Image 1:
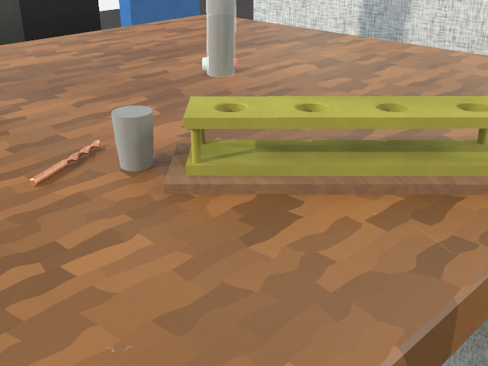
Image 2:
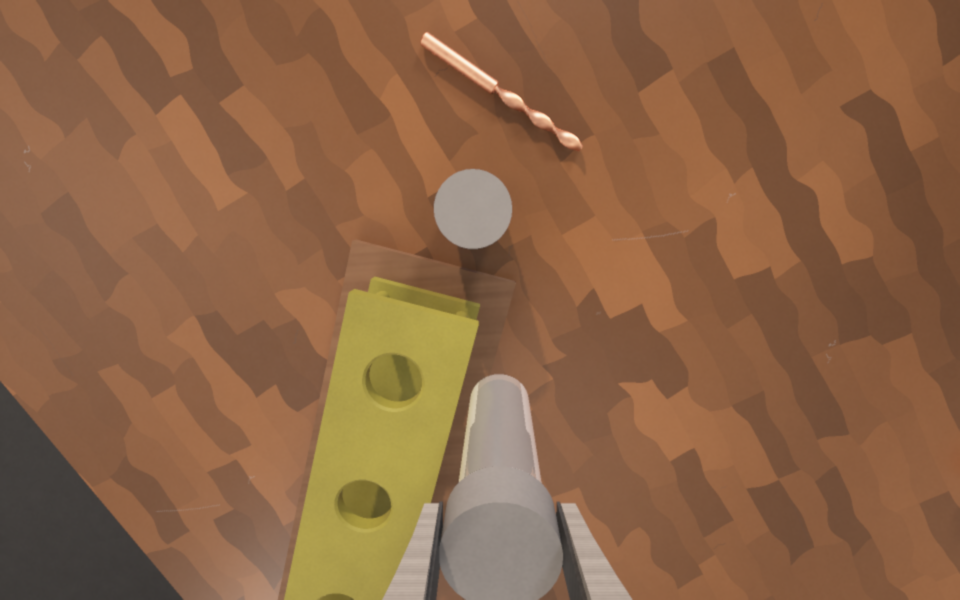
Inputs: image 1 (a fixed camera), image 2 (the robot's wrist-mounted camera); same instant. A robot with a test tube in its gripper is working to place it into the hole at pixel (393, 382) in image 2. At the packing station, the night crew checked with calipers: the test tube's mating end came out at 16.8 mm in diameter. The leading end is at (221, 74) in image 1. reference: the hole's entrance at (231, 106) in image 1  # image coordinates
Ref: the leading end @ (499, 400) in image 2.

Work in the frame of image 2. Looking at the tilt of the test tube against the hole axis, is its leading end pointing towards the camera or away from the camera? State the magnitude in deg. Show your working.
If it were straight, the test tube would be seen about 23° from end-on
It's seen about 24° from end-on
Its rear end leans 24 - 23 = 1° away from the camera, so its leading end points towards the camera
Answer: 1° towards
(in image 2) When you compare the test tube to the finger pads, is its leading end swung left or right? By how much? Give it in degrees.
2° right
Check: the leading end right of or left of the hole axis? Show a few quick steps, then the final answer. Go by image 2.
Leading end at (499, 400), hole at (393, 382)
Gap along the axis ≈ 9.9 mm
Pushed straight in, it lands at (498, 387)
Its miss has a component of 103.7 px right
Scale that way ≈ 3.22 px/mm
Offset = 103.7 / 3.22 = 32.2 mm
Answer: right
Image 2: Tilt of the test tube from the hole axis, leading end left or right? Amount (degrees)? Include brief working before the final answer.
Leading end at (499, 400)
50 mm back along its center line: (500, 512)
If it were straight, that would be at (506, 508)
The difference has a component of 4.5 px left
At about 5.36 px/mm, that's 4.5 / 5.36 = 0.8 mm
Its rear end leans asin(0.8 / 50) = 1° that way, so its leading end points right
Answer: 1° right
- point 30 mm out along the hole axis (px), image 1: (230, 52)
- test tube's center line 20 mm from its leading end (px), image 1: (221, 41)
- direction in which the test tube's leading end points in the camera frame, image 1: [-0.02, 0.90, 0.43]
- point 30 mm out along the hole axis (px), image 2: (369, 426)
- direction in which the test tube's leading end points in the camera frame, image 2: [0.04, -0.21, 0.98]
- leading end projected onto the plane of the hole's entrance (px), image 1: (221, 91)
